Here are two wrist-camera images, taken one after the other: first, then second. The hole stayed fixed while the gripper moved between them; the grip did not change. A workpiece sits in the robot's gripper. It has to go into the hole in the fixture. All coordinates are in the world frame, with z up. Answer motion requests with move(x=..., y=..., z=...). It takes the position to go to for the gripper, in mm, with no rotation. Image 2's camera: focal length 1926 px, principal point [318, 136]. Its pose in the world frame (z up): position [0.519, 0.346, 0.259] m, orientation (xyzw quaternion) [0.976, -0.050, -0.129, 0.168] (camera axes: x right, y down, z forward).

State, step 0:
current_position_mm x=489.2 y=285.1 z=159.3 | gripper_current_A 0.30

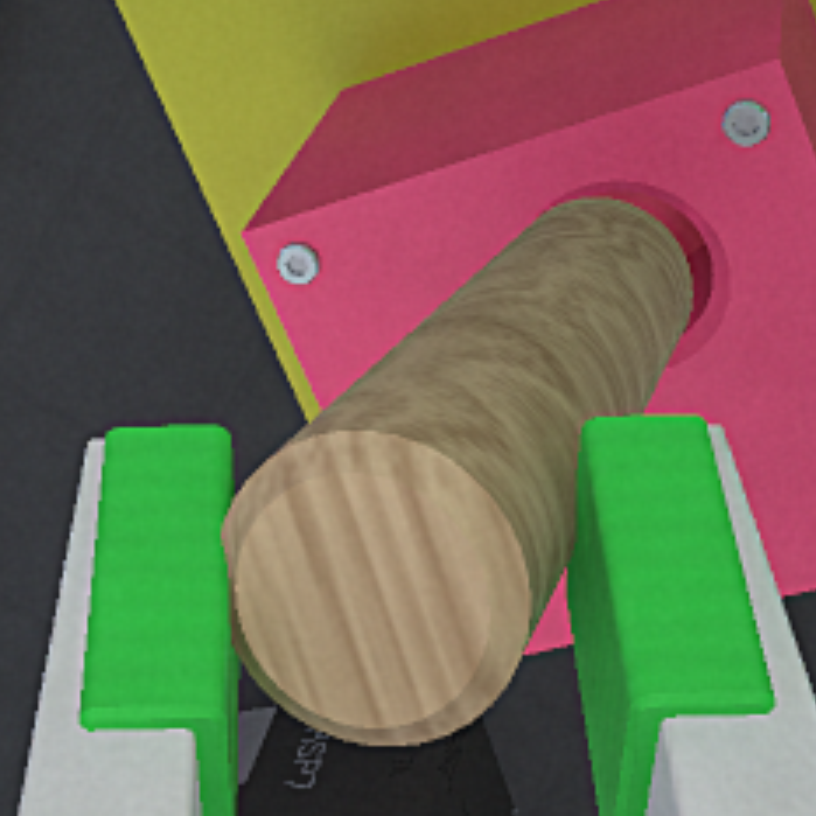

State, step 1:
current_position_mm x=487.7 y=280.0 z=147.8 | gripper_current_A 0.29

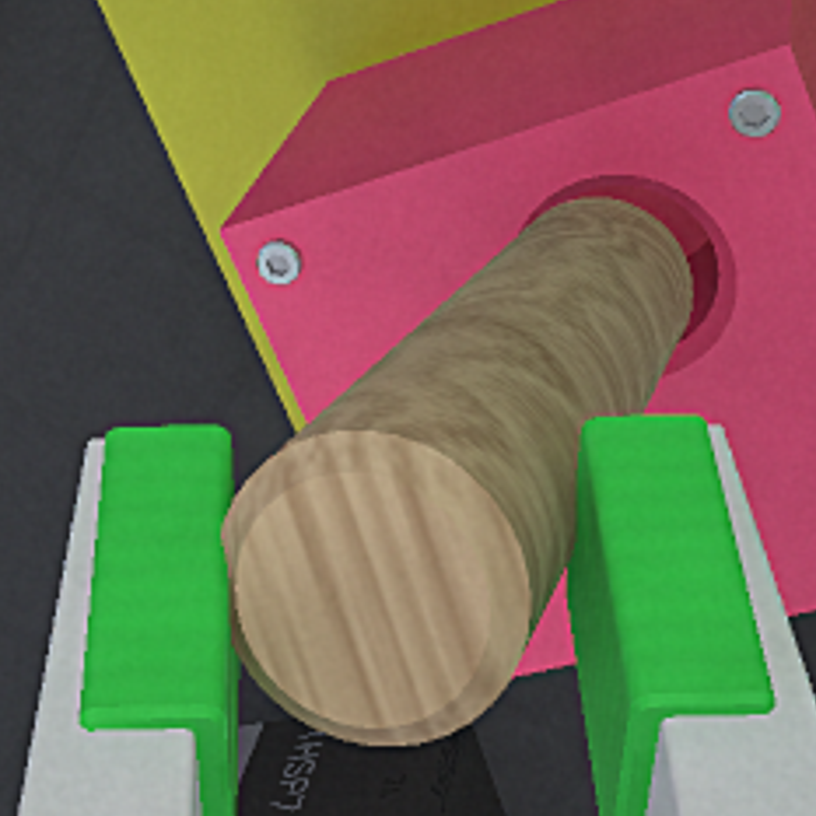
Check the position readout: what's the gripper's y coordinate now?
280.0
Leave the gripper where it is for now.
move(x=487.7, y=280.0, z=147.8)
